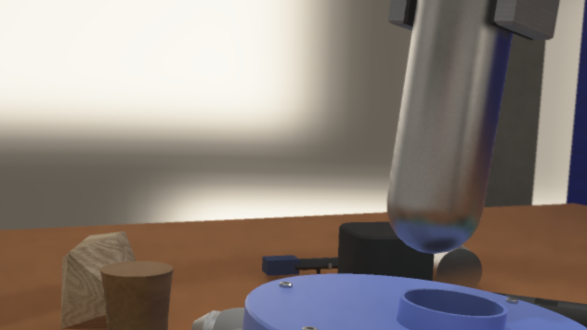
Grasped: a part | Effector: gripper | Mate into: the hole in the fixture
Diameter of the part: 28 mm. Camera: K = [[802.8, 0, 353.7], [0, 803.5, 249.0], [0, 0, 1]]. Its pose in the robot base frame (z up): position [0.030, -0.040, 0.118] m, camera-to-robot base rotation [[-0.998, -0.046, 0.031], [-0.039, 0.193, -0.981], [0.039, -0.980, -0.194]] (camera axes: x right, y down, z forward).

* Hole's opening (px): (453, 302)
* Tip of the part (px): (427, 251)
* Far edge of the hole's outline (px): (454, 291)
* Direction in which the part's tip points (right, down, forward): [-0.15, 0.98, 0.13]
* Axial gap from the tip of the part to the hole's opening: 13.8 mm
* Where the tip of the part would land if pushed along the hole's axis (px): (420, 297)

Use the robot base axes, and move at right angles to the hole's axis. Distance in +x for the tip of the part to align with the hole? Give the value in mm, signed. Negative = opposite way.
-9.7

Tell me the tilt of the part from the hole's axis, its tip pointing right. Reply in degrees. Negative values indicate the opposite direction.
-1

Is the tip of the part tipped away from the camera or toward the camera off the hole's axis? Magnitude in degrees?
Toward, 3°

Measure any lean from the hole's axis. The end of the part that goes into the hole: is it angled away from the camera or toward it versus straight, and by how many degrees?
Toward the camera, 3°

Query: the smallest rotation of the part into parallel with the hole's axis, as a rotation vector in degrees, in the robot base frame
[-3, 1, 0]

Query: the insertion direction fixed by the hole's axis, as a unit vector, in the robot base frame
[0.08, 0.02, -1.00]

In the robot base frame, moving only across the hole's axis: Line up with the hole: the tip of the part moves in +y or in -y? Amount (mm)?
+y, 0.3 mm
